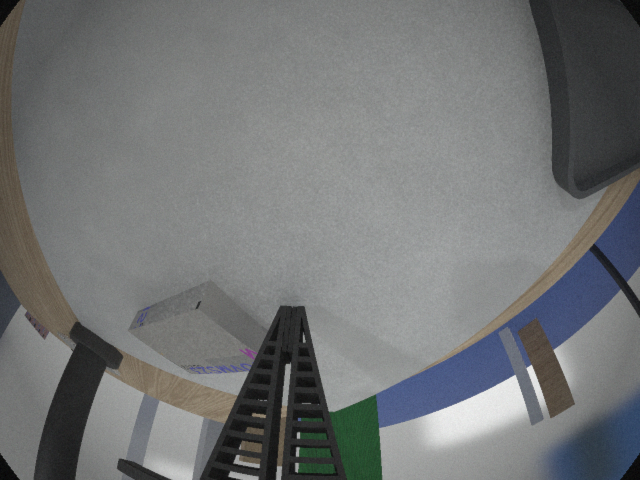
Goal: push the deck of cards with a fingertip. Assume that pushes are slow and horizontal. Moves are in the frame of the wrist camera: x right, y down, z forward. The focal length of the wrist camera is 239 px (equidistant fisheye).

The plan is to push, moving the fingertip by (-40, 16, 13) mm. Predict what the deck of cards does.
It slides along with almost no turn.

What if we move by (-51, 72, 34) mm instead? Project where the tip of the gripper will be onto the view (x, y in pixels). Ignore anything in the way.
(234, 384)
